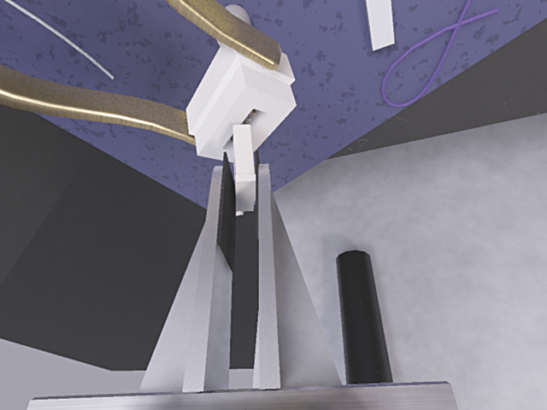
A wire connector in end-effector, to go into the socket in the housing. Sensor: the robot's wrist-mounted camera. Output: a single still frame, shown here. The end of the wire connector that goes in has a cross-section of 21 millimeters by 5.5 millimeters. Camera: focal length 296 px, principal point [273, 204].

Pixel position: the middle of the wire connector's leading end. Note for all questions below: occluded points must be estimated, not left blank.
[241, 143]
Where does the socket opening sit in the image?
[243, 131]
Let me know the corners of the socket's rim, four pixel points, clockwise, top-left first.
[253, 108], [268, 113], [236, 151], [221, 148]
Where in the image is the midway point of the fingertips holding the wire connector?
[245, 173]
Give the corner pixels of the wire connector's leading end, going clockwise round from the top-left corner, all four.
[232, 124], [250, 124], [248, 160], [233, 160]
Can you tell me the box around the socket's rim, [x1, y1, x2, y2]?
[221, 108, 268, 151]
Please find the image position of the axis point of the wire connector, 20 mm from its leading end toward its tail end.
[245, 197]
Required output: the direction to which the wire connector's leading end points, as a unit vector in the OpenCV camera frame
[-0.11, -0.92, 0.38]
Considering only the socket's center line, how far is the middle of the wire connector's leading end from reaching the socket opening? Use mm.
3.0 mm
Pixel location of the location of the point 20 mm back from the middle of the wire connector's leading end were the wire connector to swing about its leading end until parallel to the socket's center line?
[252, 195]
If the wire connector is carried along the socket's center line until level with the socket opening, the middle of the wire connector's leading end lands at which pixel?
[239, 136]
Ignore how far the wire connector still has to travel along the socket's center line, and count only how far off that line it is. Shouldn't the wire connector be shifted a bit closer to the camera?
Yes
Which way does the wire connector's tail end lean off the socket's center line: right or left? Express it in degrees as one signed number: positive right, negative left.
-6
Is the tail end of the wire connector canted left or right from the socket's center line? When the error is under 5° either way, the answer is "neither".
left
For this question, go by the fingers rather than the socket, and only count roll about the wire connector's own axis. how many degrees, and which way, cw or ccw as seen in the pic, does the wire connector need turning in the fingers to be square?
8° ccw
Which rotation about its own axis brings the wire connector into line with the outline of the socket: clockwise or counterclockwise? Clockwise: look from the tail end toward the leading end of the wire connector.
clockwise
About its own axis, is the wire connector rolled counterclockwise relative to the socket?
yes
